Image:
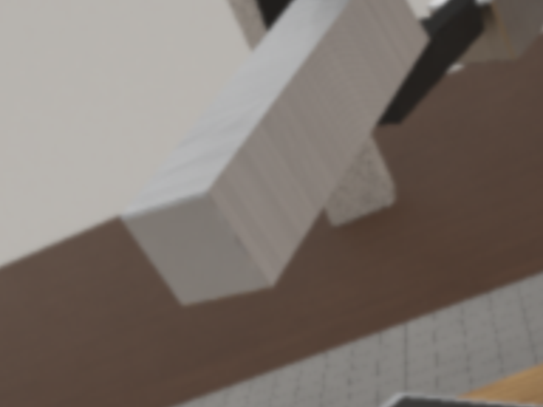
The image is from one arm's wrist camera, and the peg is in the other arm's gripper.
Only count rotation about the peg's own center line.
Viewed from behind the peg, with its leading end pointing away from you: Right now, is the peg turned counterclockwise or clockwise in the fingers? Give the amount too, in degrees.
8° clockwise
